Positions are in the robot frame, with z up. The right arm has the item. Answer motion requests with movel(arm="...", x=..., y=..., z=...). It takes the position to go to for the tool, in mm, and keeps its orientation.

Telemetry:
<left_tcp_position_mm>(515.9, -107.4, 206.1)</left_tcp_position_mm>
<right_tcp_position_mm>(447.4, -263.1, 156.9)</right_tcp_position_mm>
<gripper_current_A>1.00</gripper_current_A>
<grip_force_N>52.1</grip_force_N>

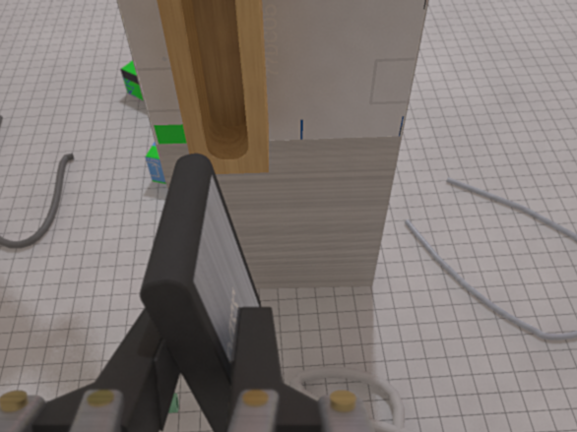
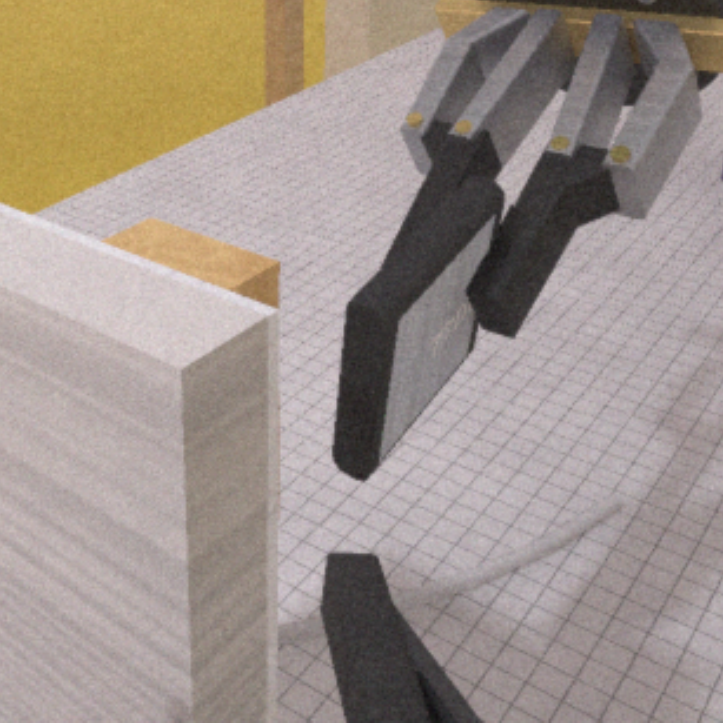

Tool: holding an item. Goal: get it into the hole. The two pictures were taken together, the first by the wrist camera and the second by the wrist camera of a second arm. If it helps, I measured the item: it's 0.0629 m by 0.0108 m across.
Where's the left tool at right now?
(515.9, -107.4, 206.1)
